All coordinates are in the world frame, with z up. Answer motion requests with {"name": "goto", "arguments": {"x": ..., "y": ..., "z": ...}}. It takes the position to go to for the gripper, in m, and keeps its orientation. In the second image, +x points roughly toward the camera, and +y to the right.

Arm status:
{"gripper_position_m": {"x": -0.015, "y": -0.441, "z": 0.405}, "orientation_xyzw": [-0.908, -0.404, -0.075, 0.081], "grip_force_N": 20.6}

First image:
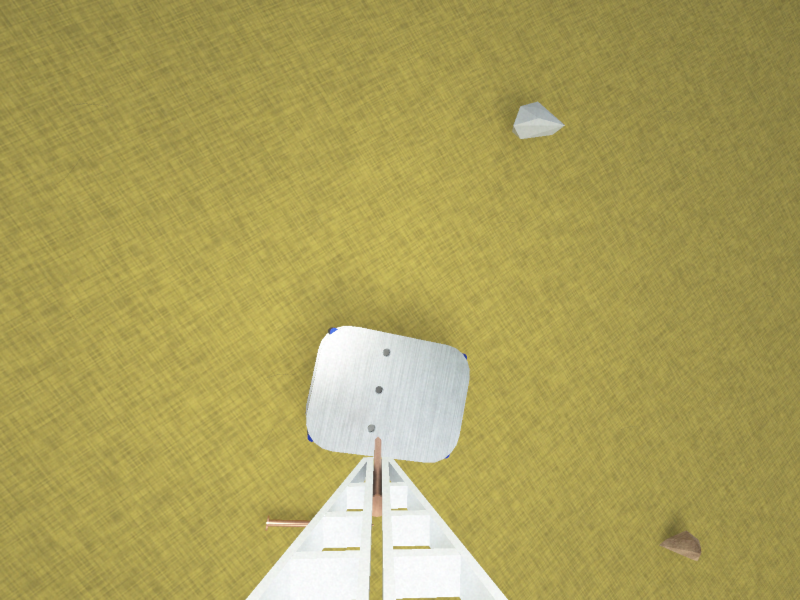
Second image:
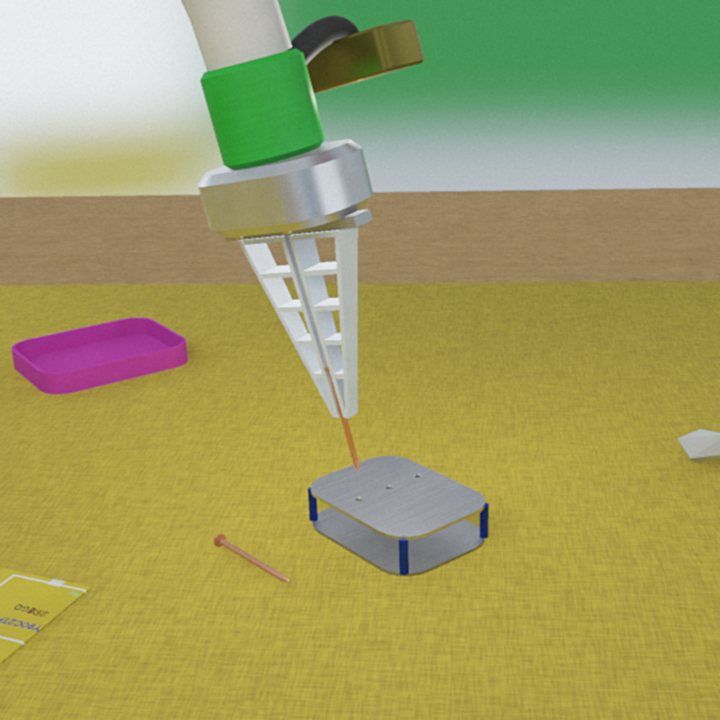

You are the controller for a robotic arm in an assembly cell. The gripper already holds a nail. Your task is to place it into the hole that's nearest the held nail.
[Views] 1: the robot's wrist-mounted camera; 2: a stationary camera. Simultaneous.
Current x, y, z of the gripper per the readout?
{"x": -0.015, "y": -0.441, "z": 0.405}
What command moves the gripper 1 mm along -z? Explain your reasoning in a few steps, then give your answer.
Now at {"x": -0.015, "y": -0.441, "z": 0.405}
Move by {"x": 0.000, "y": 0.000, "z": -0.001}
x: -0.015 + 0.000 = -0.015
y: -0.441 + 0.000 = -0.441
z: 0.405 - 0.001 = 0.404
Answer: {"name": "goto", "arguments": {"x": -0.015, "y": -0.441, "z": 0.404}}
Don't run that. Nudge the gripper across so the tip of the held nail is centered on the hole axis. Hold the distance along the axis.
{"name": "goto", "arguments": {"x": -0.015, "y": -0.441, "z": 0.405}}
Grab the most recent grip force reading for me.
20.6 N
